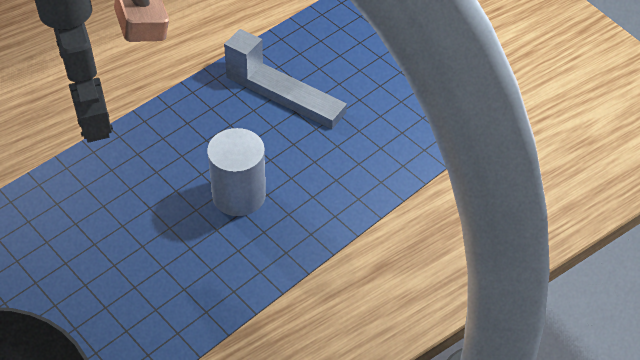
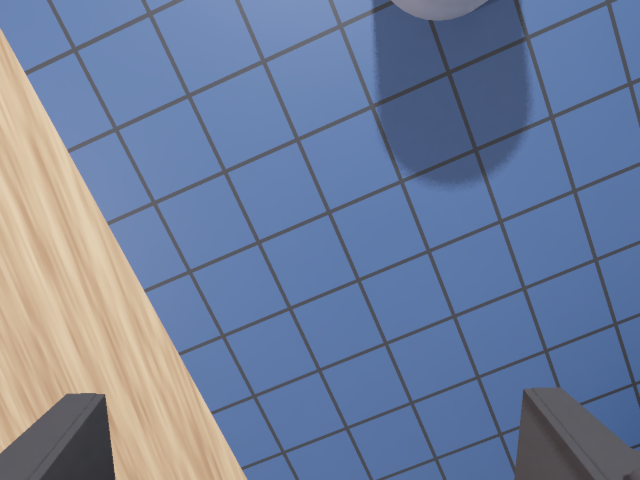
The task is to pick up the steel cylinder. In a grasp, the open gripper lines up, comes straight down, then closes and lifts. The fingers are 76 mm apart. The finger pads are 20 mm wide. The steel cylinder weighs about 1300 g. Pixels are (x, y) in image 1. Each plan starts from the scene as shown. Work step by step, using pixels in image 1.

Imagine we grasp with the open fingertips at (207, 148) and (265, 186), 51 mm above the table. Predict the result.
Way in: clear.
The fingers overlap it by 21 mm from their tips.
Width at the pads: 55 mm
Once gripped, the pads press on it head-on.
Weight: about 1300 g
Center of mass: (237, 172), 5 mm horizontally from the middle of where it's gripped
The pads can hold that.
Answer: It's held firmly, and lifts cleanly.

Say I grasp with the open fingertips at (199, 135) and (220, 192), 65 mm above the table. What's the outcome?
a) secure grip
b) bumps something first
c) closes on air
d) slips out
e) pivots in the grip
Way in: clear.
The fingers overlap it by 7 mm from their tips.
They meet a corner or a slope.
That's too steep for friction to hold.
Answer: d

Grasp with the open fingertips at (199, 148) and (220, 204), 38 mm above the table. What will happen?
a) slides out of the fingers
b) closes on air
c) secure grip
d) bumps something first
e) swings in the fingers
Way in: clear.
The fingers overlap it by 33 mm from their tips.
They meet a corner or a slope.
That's too steep for friction to hold.
Answer: a

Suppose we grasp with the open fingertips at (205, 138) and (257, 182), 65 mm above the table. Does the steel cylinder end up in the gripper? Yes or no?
Way in: clear.
The fingers overlap it by 7 mm from their tips.
Width at the pads: 54 mm
Once gripped, the pads press on it head-on.
Weight: about 1300 g
Center of mass: (237, 172), 9 mm horizontally from the middle of where it's gripped
The pads can hold that.
Answer: Yes

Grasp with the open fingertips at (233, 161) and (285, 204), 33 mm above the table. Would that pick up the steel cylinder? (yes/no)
Way in: a finger hits the steel cylinder at (223, 140).
Answer: no

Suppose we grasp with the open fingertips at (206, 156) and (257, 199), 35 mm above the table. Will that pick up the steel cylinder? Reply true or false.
Way in: clear.
The fingers overlap it by 37 mm from their tips.
Width at the pads: 54 mm
Once gripped, the pads press on it head-on.
Weight: about 1300 g
Center of mass: (237, 172), 8 mm horizontally from the middle of where it's gripped
The pads can hold that.
Answer: true
